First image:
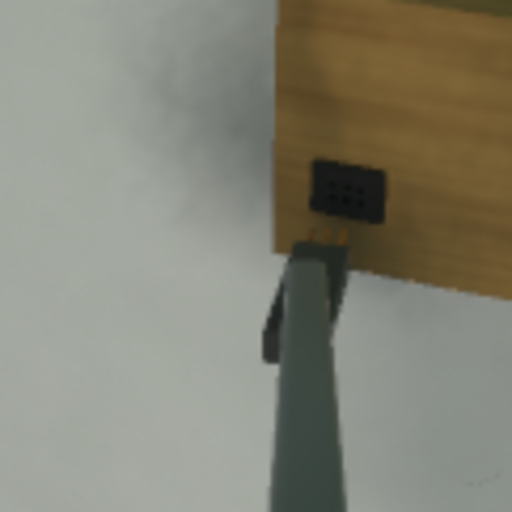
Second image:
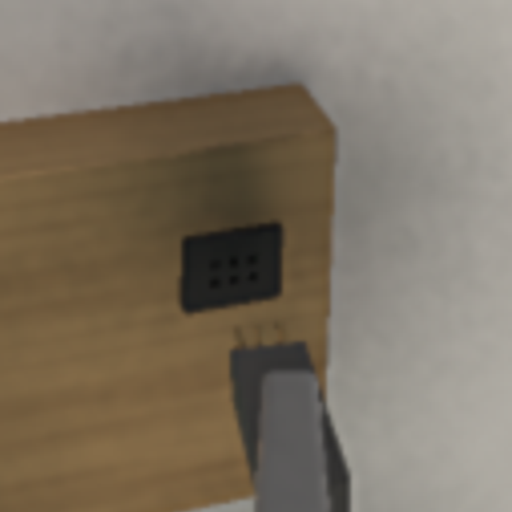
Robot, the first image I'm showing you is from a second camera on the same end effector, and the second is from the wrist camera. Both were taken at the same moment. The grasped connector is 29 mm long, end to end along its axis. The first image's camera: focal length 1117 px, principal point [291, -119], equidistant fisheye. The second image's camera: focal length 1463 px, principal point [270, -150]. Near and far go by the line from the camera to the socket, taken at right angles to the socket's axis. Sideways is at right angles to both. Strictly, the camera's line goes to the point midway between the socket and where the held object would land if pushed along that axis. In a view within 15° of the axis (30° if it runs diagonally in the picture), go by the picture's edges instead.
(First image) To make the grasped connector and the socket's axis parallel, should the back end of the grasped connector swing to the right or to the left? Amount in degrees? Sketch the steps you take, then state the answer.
Tip at [328, 237]
10 mm back along its center line: [317, 274]
If it were straight, that would be at [308, 272]
The difference has a component of 8.5 px to the right
At about 6.52 px/mm, that's 8.5 / 6.52 = 1.3 mm
Its back end leans asin(1.3 / 10) = 7° that way, so its tip points to the left
Answer: Left, 7°
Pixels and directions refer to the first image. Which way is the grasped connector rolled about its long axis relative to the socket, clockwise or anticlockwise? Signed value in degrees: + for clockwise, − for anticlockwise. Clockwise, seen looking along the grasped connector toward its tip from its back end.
-1
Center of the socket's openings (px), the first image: [346, 194]
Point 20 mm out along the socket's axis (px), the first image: [309, 259]
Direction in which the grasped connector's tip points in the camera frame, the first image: [0.20, -0.29, 0.94]
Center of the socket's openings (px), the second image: [234, 271]
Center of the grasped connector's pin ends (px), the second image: [259, 336]
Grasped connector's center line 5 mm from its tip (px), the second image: [266, 363]
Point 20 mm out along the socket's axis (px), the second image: [285, 368]
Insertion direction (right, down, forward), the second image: [-0.32, -0.29, 0.90]
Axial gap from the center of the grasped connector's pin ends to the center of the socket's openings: 13.4 mm
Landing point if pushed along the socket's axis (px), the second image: [226, 273]
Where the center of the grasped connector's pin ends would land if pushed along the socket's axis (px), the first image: [352, 195]
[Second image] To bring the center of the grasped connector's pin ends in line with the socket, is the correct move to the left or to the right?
Right
